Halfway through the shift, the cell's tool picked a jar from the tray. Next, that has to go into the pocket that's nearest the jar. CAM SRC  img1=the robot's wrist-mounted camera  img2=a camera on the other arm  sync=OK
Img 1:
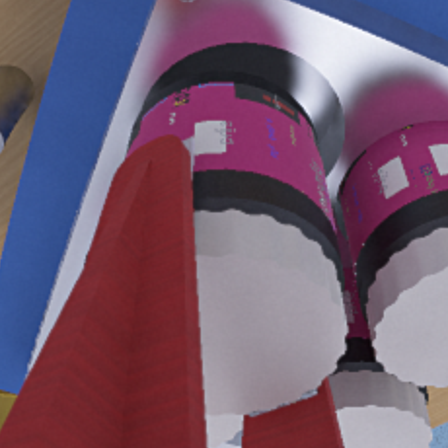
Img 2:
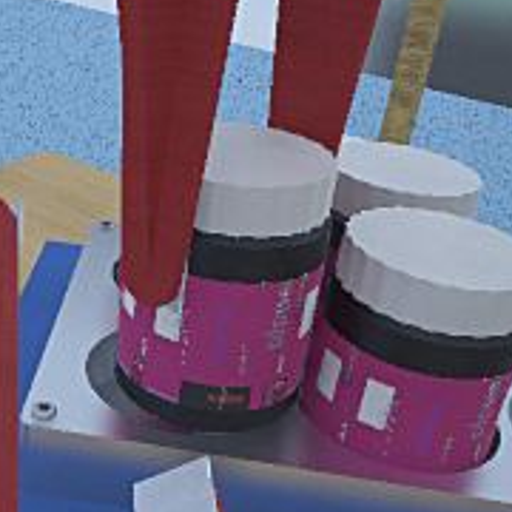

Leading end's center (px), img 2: (204, 380)
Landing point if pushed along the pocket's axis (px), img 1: (223, 150)
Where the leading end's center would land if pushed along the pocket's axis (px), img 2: (204, 382)
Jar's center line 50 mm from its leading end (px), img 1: (222, 284)
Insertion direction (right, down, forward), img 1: [0.00, -0.58, 0.82]
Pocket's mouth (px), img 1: (241, 135)
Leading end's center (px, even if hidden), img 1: (223, 151)
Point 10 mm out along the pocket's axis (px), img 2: (187, 343)
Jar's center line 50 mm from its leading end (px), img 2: (228, 214)
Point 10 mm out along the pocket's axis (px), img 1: (242, 158)
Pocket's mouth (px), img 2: (182, 373)

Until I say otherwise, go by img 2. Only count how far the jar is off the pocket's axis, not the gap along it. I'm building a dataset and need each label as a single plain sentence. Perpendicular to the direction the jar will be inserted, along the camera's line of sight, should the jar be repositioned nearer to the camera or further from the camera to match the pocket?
It should be repositioned further from the camera.

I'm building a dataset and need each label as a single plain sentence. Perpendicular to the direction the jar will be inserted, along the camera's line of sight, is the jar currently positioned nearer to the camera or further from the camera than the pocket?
It is positioned nearer to the camera.

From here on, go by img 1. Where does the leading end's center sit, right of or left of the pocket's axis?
Left

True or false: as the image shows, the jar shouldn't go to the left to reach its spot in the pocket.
True

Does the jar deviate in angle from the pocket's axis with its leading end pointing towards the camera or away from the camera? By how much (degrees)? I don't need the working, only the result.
Away, 1 deg

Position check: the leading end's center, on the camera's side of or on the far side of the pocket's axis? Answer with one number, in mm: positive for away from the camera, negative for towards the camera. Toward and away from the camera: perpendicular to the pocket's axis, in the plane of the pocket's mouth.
+5

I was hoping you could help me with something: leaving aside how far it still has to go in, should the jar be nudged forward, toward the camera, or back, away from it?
forward
